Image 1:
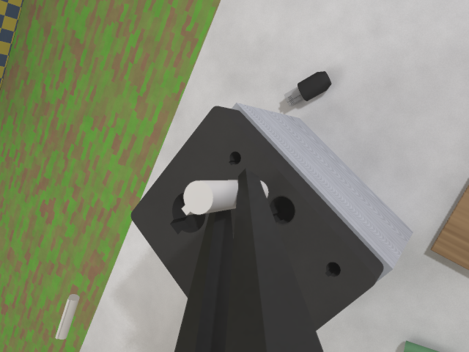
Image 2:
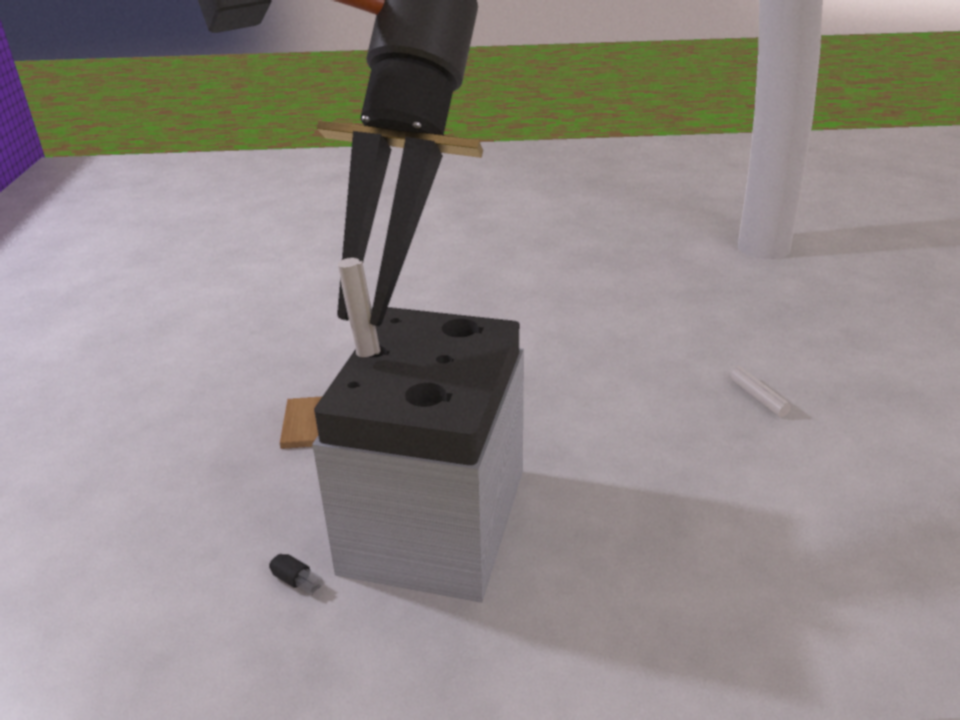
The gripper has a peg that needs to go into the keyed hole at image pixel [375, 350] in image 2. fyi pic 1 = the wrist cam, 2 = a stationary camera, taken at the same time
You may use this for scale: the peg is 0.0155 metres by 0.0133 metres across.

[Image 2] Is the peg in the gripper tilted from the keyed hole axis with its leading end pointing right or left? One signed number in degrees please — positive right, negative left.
4
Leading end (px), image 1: (256, 192)
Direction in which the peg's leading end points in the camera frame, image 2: [0.11, 0.86, 0.51]
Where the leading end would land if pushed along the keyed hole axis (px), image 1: (263, 190)
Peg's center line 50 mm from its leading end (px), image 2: (352, 282)
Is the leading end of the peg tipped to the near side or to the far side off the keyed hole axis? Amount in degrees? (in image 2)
Near side, 3 degrees
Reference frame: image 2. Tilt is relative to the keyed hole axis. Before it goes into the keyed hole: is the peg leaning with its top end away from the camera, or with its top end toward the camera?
away
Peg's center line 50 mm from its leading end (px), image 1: (214, 196)
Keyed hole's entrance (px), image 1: (281, 210)
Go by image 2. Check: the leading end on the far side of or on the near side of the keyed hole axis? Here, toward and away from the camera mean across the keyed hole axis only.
Near side
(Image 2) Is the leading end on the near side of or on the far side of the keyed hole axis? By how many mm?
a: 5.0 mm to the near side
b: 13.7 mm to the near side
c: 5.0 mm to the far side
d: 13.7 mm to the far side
b
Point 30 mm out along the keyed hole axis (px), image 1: (257, 217)
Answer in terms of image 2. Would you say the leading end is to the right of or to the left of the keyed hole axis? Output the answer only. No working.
Left
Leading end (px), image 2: (366, 351)
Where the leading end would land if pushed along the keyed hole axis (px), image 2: (367, 362)
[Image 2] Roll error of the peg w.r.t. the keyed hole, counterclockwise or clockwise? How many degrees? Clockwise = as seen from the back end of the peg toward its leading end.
Clockwise, 2 degrees
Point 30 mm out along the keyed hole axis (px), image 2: (371, 312)
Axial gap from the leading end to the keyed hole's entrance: 8.7 mm
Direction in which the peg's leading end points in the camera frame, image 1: [0.42, 0.00, 0.91]
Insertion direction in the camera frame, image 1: [0.49, -0.04, 0.87]
